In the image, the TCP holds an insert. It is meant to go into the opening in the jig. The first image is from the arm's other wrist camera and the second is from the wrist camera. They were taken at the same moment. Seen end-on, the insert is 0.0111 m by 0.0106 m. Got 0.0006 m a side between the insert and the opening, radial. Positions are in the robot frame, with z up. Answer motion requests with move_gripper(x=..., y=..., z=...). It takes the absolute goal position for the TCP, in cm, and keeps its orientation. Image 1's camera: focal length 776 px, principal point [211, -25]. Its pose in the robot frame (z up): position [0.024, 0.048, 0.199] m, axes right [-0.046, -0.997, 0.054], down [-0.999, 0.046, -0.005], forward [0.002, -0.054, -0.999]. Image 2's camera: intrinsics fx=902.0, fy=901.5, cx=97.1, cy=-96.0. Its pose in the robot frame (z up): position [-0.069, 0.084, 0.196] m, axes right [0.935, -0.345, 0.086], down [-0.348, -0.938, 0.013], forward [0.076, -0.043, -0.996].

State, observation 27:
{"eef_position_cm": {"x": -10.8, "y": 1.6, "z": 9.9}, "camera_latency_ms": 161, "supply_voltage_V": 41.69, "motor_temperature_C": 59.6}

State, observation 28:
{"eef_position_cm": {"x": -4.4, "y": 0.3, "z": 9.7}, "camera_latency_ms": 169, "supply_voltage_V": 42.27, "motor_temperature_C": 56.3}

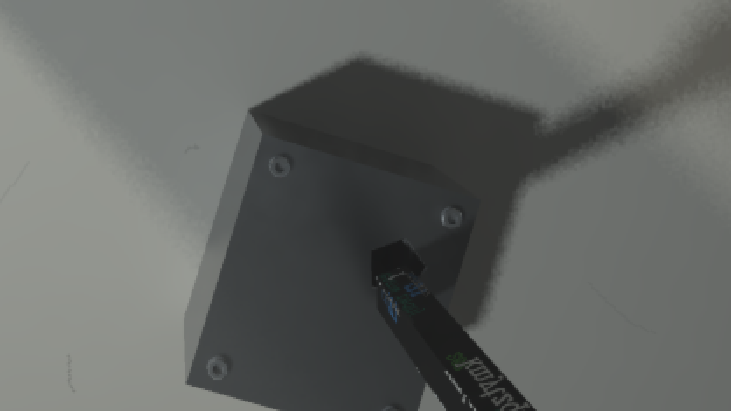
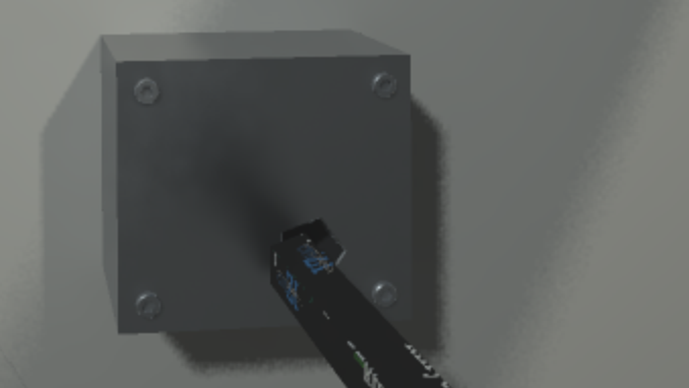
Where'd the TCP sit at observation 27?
{"x": -10.8, "y": 1.6, "z": 9.9}
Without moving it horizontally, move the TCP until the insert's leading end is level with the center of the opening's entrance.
move_gripper(x=-4.4, y=0.3, z=9.5)
